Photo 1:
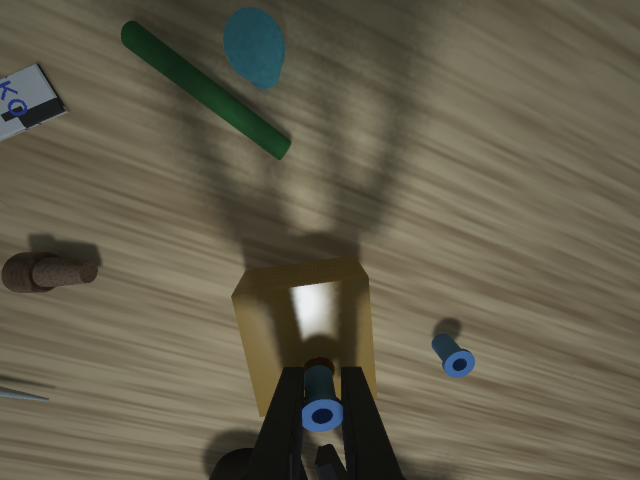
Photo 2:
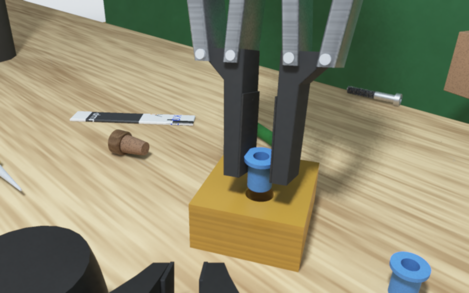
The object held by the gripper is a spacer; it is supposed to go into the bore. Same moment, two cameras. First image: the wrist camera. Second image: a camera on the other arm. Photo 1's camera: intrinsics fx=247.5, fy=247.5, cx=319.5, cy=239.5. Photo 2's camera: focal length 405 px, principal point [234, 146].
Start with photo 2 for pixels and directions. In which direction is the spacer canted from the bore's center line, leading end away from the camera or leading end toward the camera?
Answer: away

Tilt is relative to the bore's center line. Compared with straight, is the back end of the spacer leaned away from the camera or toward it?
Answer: Toward the camera

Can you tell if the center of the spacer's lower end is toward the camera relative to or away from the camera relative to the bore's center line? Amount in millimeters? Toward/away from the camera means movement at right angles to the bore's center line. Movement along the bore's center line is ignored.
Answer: away, 1.3 mm

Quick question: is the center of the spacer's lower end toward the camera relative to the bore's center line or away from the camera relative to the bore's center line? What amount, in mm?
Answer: away, 1.3 mm
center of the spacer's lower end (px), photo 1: [317, 376]
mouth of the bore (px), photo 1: [319, 371]
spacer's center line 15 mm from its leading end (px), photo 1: [321, 410]
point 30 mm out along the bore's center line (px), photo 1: [325, 442]
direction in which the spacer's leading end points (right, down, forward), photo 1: [-0.10, -0.32, 0.94]
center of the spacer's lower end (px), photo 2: [259, 184]
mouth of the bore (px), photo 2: [259, 193]
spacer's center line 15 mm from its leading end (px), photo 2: [261, 159]
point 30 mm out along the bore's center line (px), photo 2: [263, 139]
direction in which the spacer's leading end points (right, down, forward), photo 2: [-0.02, 0.86, 0.51]
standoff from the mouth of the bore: 4.0 mm
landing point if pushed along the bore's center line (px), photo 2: [259, 191]
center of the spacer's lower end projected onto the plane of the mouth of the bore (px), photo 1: [317, 369]

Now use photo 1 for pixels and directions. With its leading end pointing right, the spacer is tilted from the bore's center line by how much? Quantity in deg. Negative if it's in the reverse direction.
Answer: -1
